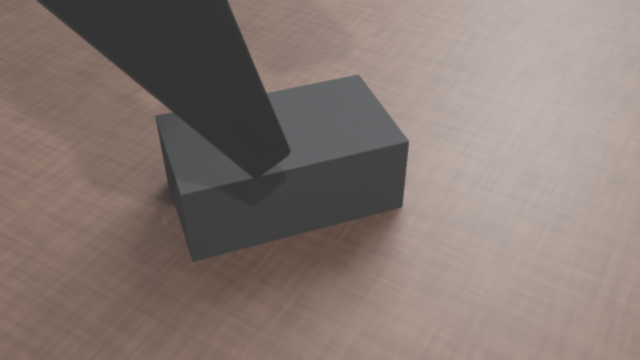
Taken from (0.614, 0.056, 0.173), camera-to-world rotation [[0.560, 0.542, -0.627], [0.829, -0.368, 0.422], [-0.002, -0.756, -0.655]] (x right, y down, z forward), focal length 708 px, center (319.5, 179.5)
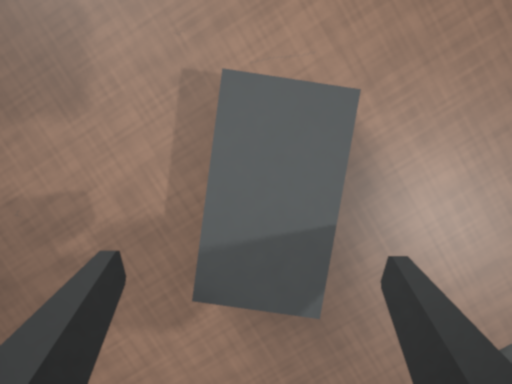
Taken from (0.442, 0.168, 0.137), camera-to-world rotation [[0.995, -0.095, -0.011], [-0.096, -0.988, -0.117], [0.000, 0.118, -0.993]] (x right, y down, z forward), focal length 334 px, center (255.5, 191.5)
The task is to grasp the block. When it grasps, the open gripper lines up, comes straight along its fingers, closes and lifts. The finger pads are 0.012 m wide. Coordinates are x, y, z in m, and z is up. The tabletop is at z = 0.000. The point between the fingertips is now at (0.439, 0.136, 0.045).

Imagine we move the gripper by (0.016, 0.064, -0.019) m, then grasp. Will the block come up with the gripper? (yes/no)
no
